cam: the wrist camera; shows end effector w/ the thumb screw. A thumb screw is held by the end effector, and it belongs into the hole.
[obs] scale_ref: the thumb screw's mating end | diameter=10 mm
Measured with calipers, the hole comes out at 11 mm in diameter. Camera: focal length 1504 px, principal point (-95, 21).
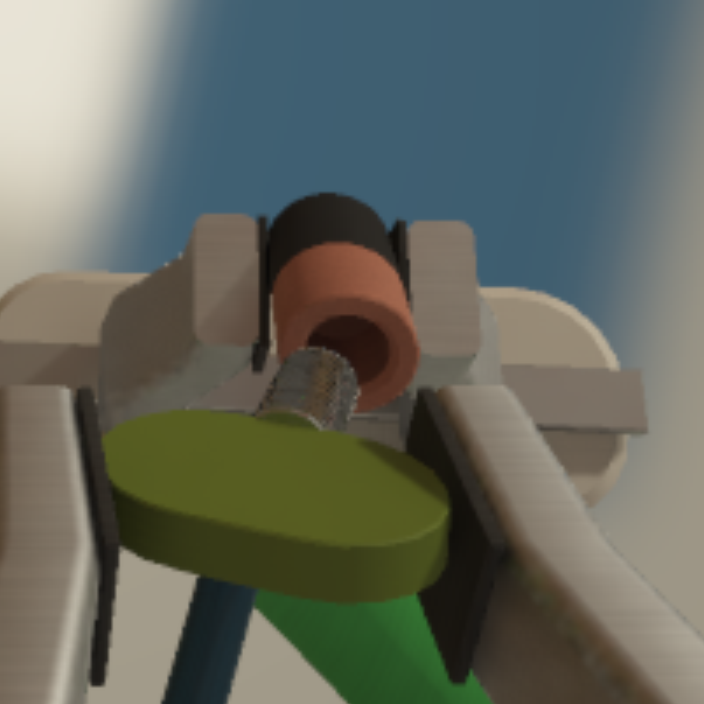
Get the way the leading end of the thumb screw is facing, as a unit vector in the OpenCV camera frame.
[0.42, -0.16, 0.89]
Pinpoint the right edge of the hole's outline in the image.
(390, 350)
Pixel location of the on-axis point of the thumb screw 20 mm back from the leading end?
(286, 452)
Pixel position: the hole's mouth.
(348, 355)
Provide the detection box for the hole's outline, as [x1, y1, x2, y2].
[306, 319, 391, 391]
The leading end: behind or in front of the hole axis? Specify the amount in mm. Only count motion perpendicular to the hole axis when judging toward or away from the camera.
7.7 mm in front
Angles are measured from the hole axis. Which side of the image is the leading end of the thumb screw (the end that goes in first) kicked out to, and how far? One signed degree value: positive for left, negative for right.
-13°
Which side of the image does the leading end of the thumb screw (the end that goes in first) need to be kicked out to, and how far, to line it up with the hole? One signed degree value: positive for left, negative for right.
13°
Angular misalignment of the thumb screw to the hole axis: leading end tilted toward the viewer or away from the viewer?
Away
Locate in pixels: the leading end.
(318, 384)
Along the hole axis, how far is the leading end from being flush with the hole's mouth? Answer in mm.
17.9 mm
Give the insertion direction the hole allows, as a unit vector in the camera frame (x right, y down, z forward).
[0.17, -0.33, 0.93]
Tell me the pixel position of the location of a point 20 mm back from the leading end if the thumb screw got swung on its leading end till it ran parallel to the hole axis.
(333, 486)
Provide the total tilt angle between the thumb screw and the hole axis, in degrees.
18
